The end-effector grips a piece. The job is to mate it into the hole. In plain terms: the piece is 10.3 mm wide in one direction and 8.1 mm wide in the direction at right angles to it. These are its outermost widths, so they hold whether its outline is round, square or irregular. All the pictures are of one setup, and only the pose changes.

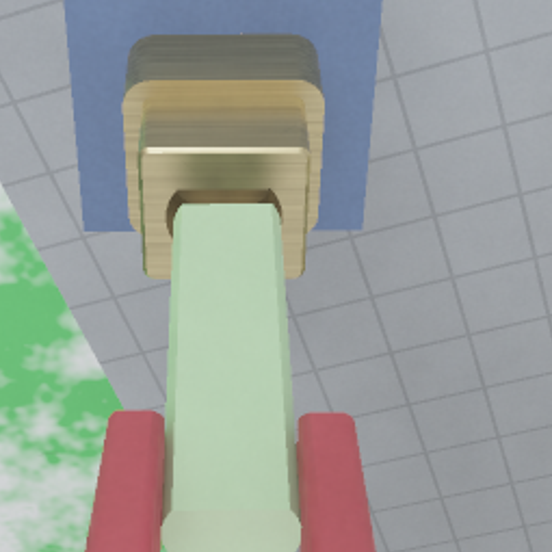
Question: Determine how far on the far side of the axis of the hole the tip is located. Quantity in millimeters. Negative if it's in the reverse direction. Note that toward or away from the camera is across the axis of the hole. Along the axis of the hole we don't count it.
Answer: -2.6
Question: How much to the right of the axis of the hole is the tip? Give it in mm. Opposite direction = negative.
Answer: 0.3
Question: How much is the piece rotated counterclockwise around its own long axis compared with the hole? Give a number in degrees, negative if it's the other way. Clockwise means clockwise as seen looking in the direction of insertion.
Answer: 1
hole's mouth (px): (224, 218)
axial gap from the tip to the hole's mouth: 4.8 mm

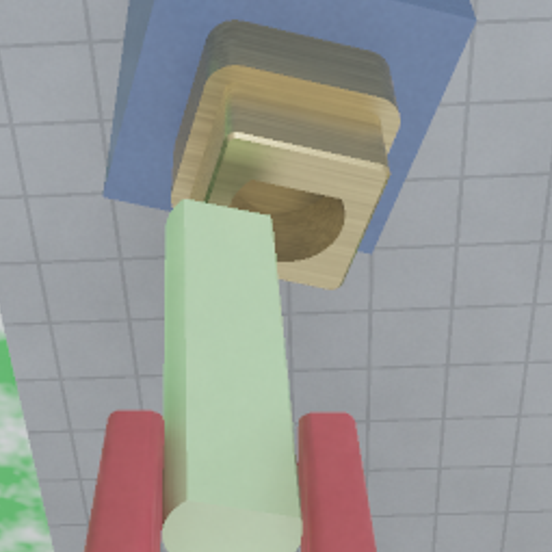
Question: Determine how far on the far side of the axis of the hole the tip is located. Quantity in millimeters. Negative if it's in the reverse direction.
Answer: -2.4
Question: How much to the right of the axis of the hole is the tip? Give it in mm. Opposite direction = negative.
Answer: -6.6
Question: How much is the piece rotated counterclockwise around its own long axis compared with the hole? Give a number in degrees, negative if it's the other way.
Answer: -1
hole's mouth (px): (286, 217)
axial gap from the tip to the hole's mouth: 4.8 mm
